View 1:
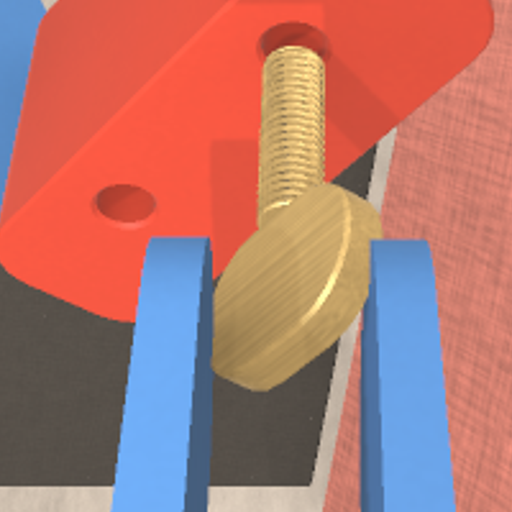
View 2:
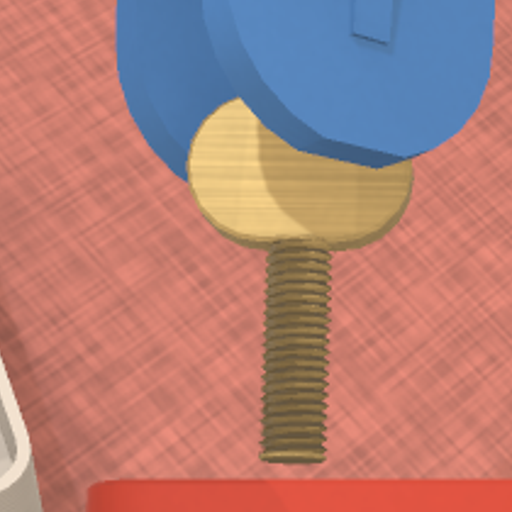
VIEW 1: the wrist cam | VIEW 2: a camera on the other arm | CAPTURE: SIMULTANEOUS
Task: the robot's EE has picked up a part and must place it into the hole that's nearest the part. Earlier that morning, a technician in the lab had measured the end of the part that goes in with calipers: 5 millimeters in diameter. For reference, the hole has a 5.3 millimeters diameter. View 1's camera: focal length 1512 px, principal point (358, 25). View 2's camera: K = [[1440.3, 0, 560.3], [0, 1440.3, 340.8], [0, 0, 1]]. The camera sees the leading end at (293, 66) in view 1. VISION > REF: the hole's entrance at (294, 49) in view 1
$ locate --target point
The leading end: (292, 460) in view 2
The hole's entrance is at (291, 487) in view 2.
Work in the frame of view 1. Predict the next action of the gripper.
It's lined up and straight, so slide it straight in.
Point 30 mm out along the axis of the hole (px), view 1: (288, 362)
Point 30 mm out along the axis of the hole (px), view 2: (304, 91)
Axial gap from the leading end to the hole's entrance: 2.0 mm
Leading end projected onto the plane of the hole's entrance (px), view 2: (291, 487)
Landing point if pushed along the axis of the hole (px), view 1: (294, 49)
